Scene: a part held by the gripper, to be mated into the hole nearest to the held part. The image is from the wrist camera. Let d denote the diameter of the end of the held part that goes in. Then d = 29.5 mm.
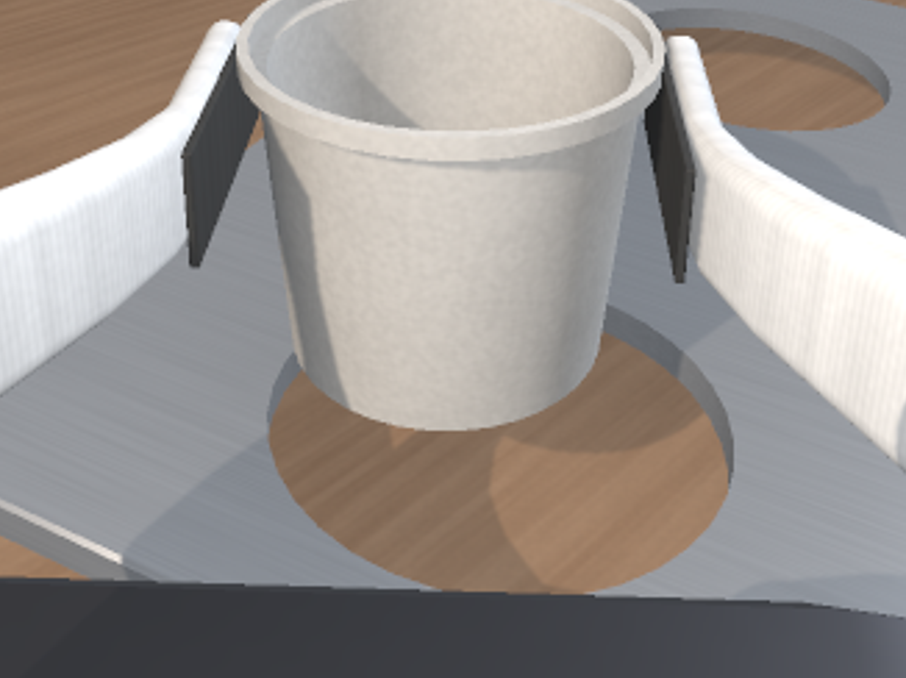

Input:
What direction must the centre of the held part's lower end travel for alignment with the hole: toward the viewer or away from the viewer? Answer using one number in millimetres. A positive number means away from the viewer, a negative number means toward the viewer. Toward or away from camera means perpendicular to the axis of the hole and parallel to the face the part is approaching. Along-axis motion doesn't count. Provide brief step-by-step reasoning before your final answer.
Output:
Lower end at [447, 326], hole at [502, 413]
Gap along the axis ≈ 4.6 mm
Pushed straight in, it lands at [443, 365]
Its miss has a component of 42.1 px away from the viewer
Scale that way ≈ 6.84 px/mm
Offset = 42.1 / 6.84 = 6.2 mm
=> -6.2
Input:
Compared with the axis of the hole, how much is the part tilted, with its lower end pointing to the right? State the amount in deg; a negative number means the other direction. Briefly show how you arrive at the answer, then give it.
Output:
Lower end at [447, 326]
30 mm back along its center line: [451, 43]
If it were straight, that would be at [471, 43]
The difference has a component of 19.2 px to the left
At about 11.45 px/mm, that's 19.2 / 11.45 = 1.7 mm
Its upper end leans asin(1.7 / 30) = 3° that way, so its lower end points to the right
=> 3
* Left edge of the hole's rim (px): [272, 390]
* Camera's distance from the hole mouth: 12.7 cm
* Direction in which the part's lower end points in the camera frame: [-0.03, 0.92, 0.40]
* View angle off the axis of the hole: 50°
